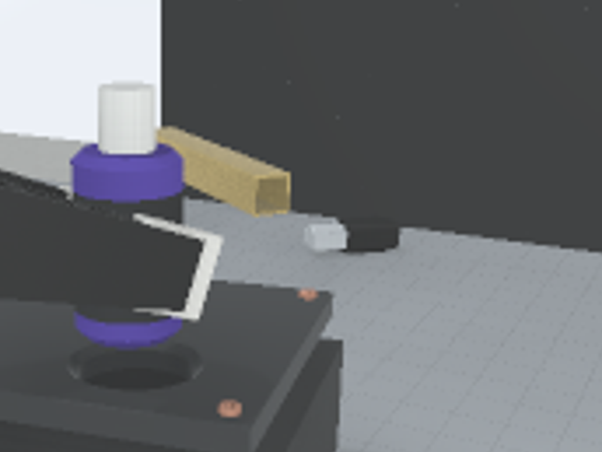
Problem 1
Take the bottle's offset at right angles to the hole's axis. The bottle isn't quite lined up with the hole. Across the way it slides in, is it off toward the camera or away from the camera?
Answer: toward
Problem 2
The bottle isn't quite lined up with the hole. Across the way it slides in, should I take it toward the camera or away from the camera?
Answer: away
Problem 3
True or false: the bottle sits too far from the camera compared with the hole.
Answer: False
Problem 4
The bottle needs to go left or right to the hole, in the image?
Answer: Right
